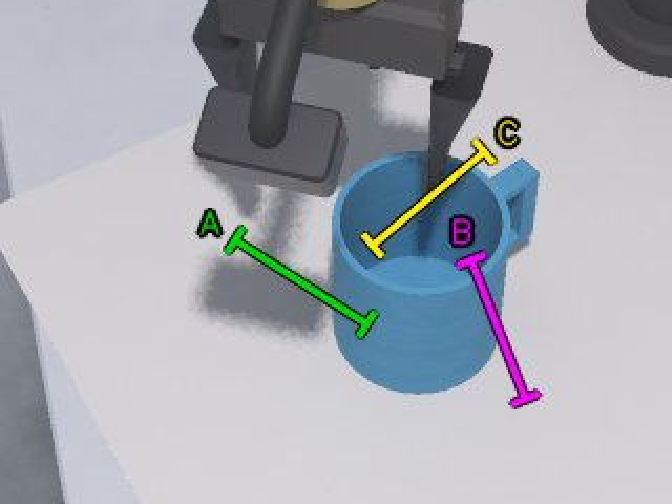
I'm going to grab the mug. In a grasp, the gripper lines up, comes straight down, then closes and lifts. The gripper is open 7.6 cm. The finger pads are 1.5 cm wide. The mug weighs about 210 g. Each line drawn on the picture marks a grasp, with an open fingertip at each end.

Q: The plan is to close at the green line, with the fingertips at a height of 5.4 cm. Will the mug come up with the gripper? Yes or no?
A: No
